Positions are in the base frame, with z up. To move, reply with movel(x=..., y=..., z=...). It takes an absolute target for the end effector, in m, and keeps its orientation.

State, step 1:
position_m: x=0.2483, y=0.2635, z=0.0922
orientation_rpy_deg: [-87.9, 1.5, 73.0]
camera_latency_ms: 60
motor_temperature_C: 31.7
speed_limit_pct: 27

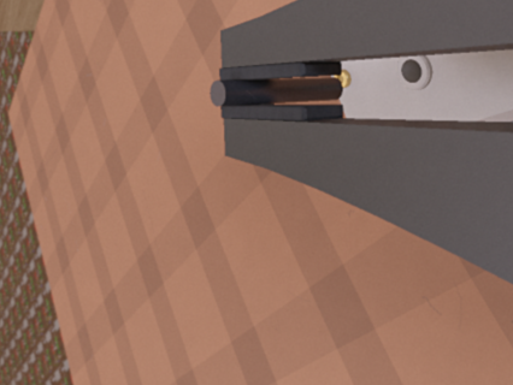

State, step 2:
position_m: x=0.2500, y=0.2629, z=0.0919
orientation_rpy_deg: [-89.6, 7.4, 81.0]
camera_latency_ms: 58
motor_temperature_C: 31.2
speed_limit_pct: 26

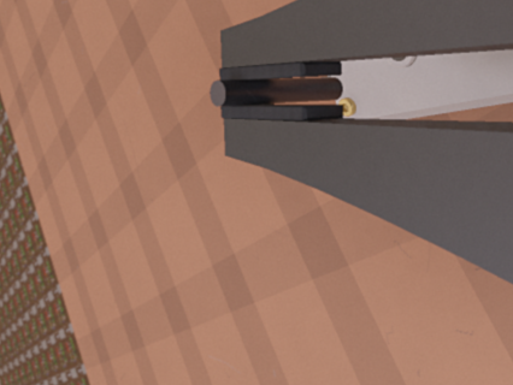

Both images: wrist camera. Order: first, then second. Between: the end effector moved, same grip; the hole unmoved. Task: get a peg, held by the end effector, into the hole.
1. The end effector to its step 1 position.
movel(x=0.2483, y=0.2635, z=0.0922)
